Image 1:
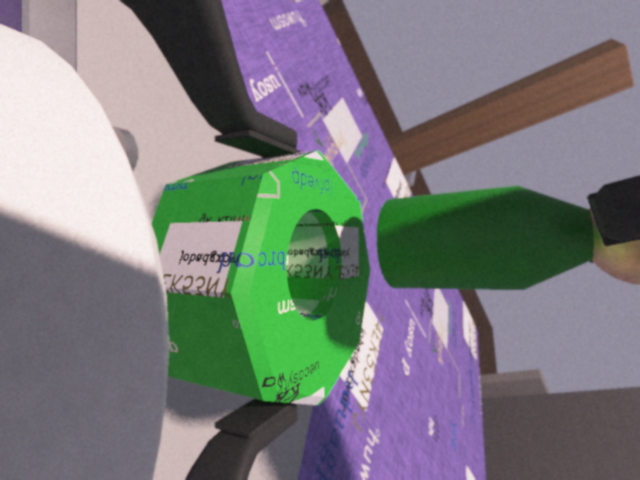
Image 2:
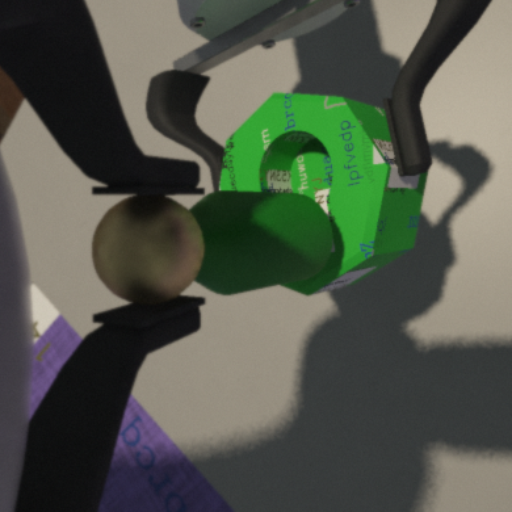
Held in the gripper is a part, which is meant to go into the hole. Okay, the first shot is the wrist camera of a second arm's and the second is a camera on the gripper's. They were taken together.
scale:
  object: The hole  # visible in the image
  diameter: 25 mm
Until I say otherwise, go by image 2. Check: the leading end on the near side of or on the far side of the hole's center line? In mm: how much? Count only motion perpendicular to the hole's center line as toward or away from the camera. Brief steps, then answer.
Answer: Image 2: leading end at (294, 236), hole at (293, 174)
Image 1: leading end at (391, 243), hole at (317, 264)
Let g be the gap along the axis, d the offset away from image 2's camera, and s the offset downward in image 2
s ≈ 16.6 mm
In image 2 it looks -1.2 mm out along the axis: 0.57 g + 0.82 d - 0.08 s = -1.2
In image 1 it looks 18.3 mm out along the axis: 0.87 g - 0.05 d + 0.49 s = 18.3
Solving: g = 11.2 mm, d = -7.7 mm
Final answer: 7.7 mm to the near side

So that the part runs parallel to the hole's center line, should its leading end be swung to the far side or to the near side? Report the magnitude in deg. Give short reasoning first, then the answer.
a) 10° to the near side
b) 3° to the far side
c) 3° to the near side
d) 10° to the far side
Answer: If it were straight, the part would be seen about 35° from end-on
It's seen about 32° from end-on
Its tail end leans 35 - 32 = 3° to the near side, so its leading end points to the far side
Final answer: c

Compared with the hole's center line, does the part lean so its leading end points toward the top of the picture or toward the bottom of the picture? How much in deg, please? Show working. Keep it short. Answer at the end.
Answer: Leading end at (294, 236)
50 mm back along its center line: (146, 248)
If it were straight, that would be at (138, 252)
The difference has a component of 3.8 px toward the top of the picture
At about 5.52 px/mm, that's 3.8 / 5.52 = 0.7 mm
Its tail end leans asin(0.7 / 50) = 1° that way, so its leading end points toward the bottom of the picture
Final answer: 1° down
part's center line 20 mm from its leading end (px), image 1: (477, 239)
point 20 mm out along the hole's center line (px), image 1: (405, 267)
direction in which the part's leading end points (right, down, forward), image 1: [-0.87, 0.05, 0.49]
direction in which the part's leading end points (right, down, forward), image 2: [0.64, 0.02, 0.77]
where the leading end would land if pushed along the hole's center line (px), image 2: (318, 234)
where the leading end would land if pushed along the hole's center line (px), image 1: (350, 243)
